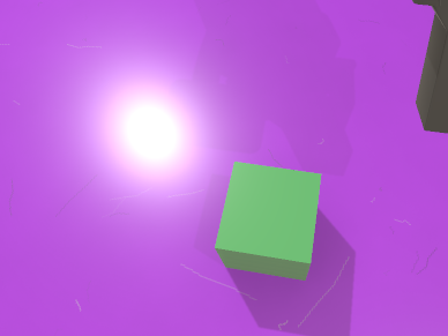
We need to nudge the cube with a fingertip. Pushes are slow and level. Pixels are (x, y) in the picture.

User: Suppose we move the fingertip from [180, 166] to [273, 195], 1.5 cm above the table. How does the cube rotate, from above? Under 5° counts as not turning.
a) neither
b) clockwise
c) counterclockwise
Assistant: b

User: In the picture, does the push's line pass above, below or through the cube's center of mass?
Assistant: Above it

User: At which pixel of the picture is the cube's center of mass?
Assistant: [271, 223]

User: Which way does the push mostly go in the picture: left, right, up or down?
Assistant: right
